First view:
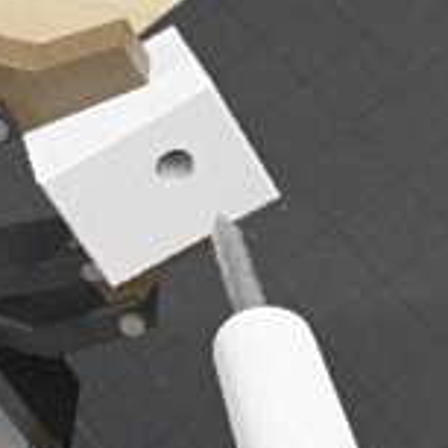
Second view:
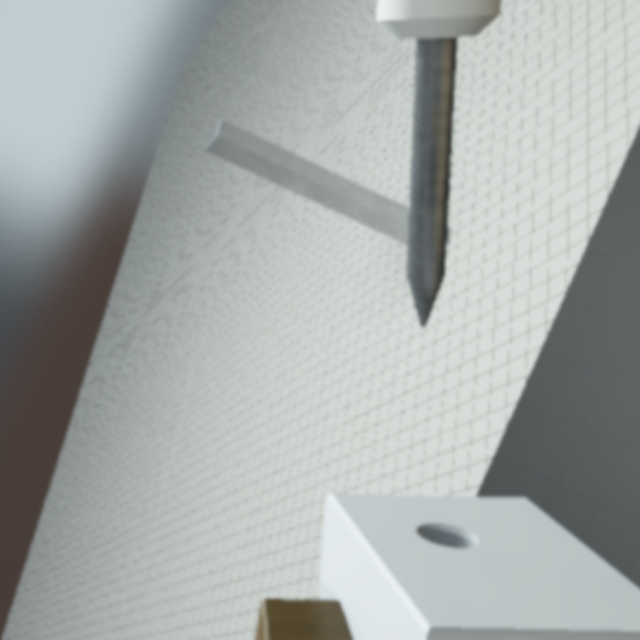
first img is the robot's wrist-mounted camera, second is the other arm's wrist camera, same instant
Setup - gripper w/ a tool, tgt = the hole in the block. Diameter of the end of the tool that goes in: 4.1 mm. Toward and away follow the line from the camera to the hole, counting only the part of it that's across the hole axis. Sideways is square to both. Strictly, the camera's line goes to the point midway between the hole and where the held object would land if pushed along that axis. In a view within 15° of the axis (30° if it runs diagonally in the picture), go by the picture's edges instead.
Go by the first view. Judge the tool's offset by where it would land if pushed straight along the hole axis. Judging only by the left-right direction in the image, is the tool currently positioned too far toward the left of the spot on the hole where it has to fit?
No
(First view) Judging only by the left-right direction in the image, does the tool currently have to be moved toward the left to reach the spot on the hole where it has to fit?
Yes
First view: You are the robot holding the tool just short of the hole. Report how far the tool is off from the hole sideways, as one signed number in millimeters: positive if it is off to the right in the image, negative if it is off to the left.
+2.3 mm
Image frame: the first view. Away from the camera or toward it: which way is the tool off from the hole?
toward
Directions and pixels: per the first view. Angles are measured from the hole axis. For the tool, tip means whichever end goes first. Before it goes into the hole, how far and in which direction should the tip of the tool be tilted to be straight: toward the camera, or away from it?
4.2° toward the camera
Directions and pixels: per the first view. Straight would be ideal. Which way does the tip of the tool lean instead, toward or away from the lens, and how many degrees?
Away from the lens, 4.2°
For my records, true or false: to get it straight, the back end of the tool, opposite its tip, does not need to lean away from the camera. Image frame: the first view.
False
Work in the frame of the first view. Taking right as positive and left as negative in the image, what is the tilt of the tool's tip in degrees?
5.6°
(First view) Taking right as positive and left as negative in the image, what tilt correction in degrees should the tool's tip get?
-5.6°
